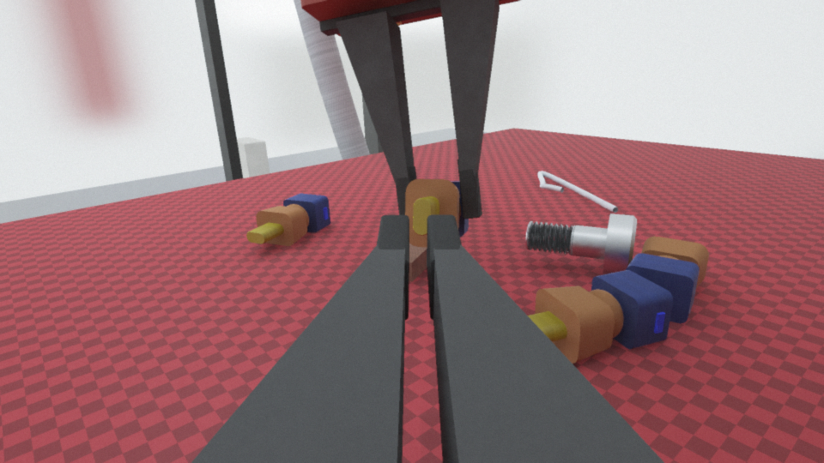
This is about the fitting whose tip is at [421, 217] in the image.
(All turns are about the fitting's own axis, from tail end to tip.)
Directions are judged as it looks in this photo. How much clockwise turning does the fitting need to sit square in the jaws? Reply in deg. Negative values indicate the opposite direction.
-8
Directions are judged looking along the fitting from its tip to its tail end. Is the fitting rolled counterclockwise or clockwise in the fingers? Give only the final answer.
clockwise
